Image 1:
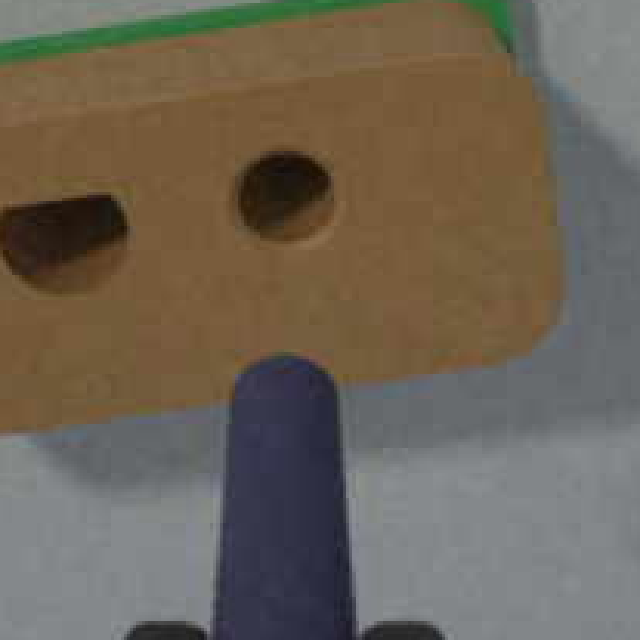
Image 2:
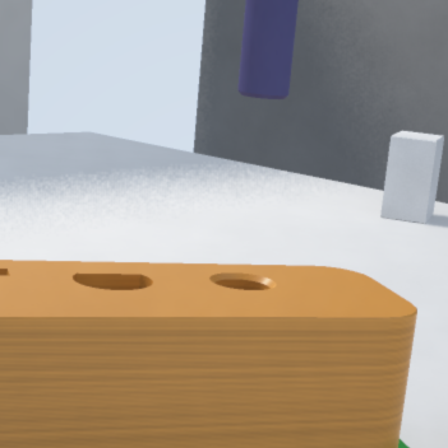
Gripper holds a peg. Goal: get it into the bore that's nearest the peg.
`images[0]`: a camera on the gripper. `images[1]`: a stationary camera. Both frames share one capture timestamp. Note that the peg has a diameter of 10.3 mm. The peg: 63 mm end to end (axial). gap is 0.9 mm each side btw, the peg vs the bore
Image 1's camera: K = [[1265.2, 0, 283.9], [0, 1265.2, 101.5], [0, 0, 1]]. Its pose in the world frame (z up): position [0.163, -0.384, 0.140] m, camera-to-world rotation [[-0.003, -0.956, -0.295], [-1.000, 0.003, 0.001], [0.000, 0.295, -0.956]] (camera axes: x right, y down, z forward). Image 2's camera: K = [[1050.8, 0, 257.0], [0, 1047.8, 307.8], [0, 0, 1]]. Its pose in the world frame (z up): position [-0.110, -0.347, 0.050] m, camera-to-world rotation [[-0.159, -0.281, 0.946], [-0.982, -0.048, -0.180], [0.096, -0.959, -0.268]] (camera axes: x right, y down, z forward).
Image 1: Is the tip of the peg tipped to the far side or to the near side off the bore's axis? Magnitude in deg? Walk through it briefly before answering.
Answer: If it were straight, the peg would be seen about 30° from end-on
It's seen about 30° from end-on
Its back end leans 30 - 30 = 0°
So: 0 deg
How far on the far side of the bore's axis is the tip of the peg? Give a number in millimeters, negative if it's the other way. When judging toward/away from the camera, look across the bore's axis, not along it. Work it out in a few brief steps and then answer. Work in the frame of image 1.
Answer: Image 1: tip at (284, 398), bore at (286, 201)
Image 2: tip at (262, 96), bore at (242, 281)
Let g be the gap along the axis, d the offset away from image 1's camera, and s the offset to the right in image 1
s ≈ -0.3 mm
In image 1 it looks 18.5 mm out along the axis: 0.37 g + 0.93 d = 18.5
In image 2 it looks 37.3 mm out along the axis: 0.97 g - 0.24 d + 0.04 s = 37.3
Solving: g = 39.5 mm, d = 4.2 mm
So: 4.2
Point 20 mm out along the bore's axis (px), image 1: (286, 270)
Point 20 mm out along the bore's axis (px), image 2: (251, 189)
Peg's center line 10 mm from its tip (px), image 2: (267, 45)
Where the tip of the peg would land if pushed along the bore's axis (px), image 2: (244, 286)
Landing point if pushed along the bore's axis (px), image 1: (284, 233)
